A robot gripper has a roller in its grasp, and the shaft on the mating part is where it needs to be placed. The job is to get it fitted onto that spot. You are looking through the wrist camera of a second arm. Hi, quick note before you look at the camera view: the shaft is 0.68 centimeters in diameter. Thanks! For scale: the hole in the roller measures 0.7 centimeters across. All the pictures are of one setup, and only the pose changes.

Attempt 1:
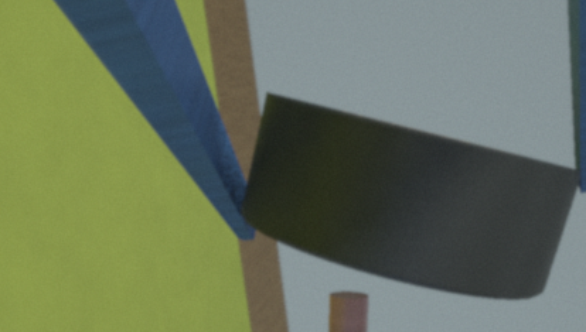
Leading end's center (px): [390, 250]
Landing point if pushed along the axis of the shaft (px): [388, 293]
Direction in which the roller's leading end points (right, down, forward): [-0.24, 0.94, 0.24]

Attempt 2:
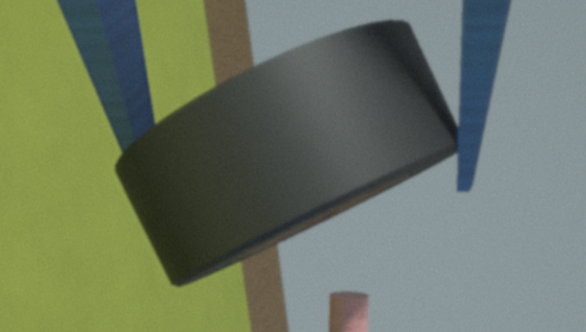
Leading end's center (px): [319, 219]
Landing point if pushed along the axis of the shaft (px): [317, 296]
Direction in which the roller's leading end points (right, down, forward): [0.44, 0.90, 0.06]

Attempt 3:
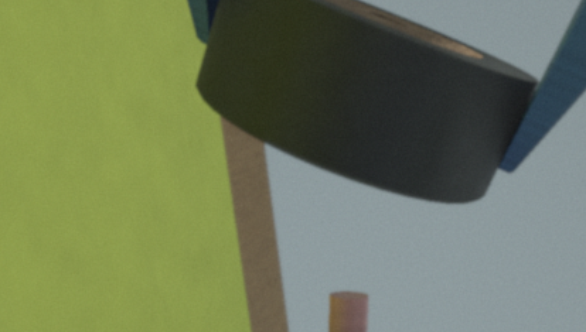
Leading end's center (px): [342, 137]
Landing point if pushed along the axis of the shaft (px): [337, 287]
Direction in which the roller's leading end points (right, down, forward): [-0.34, 0.85, 0.40]

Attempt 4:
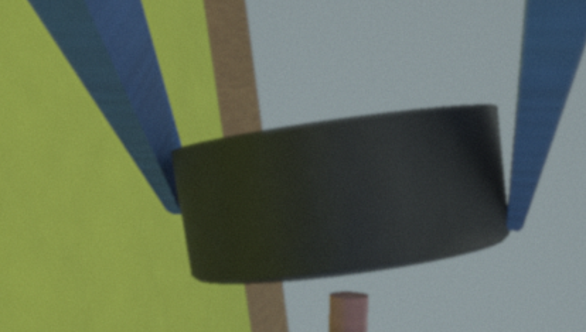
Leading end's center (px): [349, 255]
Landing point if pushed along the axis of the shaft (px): [347, 296]
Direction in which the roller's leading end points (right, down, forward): [0.13, 0.98, 0.15]

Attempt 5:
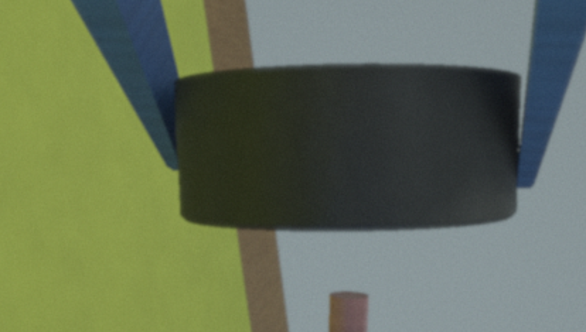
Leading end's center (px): [347, 215]
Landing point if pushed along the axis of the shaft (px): [344, 301]
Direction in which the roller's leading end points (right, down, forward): [0.01, 0.98, 0.18]

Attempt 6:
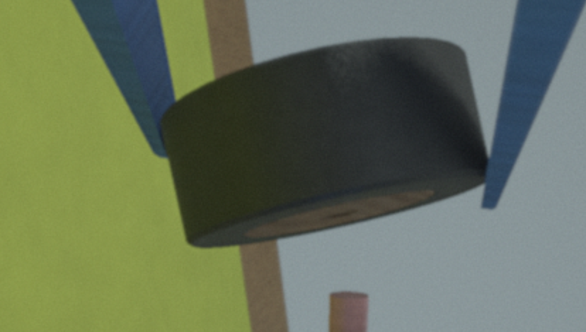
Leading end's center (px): [339, 215]
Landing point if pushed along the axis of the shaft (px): [336, 291]
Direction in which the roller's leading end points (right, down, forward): [0.21, 0.98, 0.00]

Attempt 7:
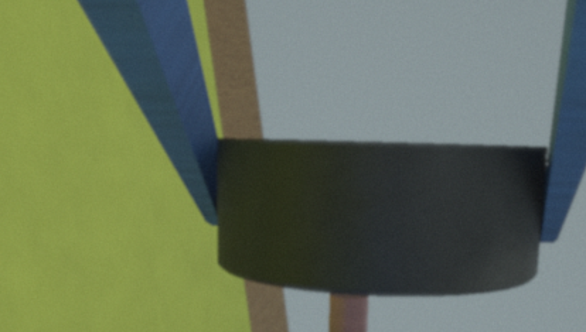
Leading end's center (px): [374, 267]
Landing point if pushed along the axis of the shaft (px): [373, 296]
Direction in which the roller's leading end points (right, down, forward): [-0.03, 0.98, 0.20]

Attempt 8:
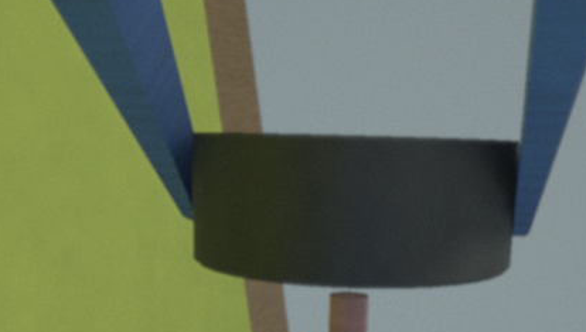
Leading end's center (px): [350, 260]
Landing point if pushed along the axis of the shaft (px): [349, 294]
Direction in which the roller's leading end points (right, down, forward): [-0.03, 0.98, 0.20]
